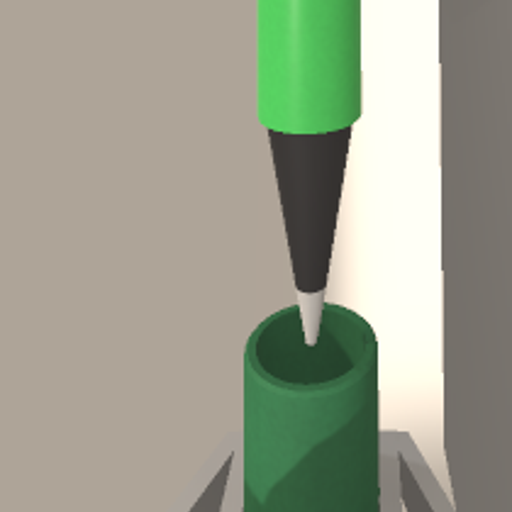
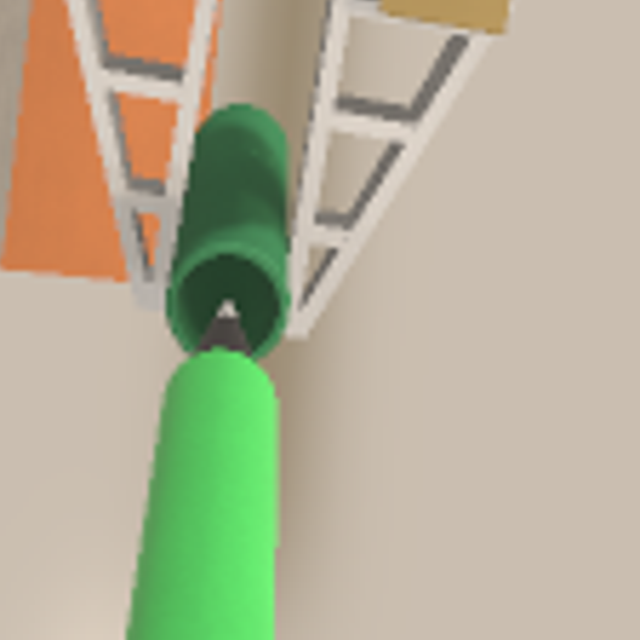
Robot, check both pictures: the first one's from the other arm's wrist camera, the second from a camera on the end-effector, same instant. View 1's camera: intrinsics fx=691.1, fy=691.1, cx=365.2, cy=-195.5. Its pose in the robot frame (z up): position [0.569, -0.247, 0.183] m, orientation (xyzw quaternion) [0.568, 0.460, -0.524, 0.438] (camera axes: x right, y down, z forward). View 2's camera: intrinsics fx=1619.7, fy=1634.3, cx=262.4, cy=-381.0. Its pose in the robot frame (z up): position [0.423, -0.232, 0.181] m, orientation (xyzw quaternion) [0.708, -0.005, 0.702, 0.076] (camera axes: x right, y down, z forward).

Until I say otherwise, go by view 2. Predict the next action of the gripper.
It's lined up and straight, so push it straight in.
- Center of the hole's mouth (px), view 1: [311, 342]
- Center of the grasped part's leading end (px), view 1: [311, 341]
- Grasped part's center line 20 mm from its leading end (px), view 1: [310, 166]
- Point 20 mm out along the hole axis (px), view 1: [310, 168]
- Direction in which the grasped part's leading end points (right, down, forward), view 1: [0.01, 1.00, -0.07]
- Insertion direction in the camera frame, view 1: [0.01, 1.00, -0.07]
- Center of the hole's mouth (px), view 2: [227, 306]
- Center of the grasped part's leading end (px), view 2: [227, 307]
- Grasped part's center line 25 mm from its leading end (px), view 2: [219, 402]
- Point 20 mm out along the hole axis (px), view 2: [221, 380]
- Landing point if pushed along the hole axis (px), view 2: [227, 306]
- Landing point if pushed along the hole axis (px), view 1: [311, 342]
